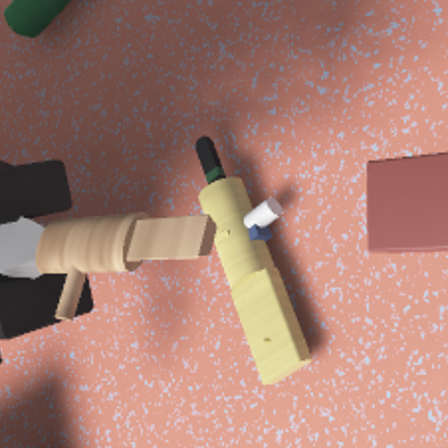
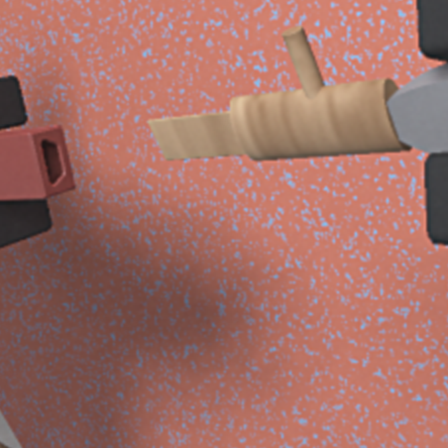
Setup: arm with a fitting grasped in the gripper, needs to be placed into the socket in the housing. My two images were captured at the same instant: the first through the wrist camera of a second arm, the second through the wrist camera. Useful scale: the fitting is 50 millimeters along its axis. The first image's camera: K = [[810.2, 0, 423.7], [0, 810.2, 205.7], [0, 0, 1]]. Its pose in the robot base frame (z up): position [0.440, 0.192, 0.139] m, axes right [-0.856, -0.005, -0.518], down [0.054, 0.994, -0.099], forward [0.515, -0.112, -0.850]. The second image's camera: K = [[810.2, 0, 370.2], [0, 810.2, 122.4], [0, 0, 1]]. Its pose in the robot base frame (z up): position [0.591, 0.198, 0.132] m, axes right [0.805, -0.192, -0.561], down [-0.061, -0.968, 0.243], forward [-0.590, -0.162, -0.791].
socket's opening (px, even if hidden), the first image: (381, 208)
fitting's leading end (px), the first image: (208, 237)
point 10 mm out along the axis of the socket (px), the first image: (310, 213)
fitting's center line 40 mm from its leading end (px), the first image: (26, 247)
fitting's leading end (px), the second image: (161, 137)
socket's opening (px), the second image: (54, 161)
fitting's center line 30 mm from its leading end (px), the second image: (367, 118)
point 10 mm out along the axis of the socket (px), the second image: (100, 157)
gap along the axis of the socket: 24.5 mm
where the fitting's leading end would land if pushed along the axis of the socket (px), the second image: (37, 149)
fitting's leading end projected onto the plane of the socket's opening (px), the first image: (369, 228)
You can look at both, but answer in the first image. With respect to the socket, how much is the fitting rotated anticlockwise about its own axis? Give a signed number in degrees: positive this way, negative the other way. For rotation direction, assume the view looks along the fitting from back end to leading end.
17
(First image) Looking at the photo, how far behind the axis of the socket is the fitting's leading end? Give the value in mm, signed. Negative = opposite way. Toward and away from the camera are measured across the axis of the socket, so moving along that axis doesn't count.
-2.3
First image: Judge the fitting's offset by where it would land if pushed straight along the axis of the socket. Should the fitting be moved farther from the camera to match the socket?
Yes
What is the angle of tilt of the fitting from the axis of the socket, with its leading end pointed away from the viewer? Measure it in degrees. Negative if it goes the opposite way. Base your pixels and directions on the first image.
0
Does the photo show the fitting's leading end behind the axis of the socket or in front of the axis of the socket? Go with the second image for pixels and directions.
in front
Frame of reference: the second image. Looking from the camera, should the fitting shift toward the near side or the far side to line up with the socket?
Far side
